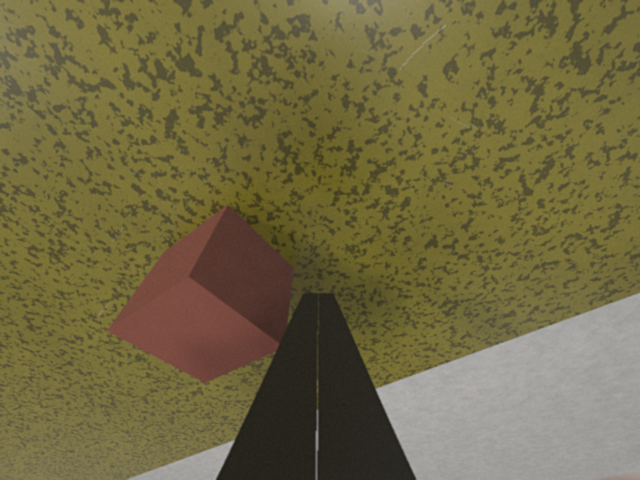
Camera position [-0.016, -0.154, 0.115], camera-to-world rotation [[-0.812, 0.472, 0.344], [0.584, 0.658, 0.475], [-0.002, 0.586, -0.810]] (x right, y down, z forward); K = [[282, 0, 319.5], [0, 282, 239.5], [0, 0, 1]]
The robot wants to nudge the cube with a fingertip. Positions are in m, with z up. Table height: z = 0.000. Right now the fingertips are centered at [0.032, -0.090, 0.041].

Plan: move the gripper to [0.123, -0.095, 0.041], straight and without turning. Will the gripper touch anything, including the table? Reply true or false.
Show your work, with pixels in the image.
Path of the gripper's tip: [318, 297] to [158, 366]
Height above the table: 0.041 m to 0.041 m
After 0.015 m, a finger hits the cube at [265, 334].
Answer: true

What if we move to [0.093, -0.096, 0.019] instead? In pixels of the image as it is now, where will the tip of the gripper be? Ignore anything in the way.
[213, 306]

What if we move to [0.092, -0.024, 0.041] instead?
[300, 406]
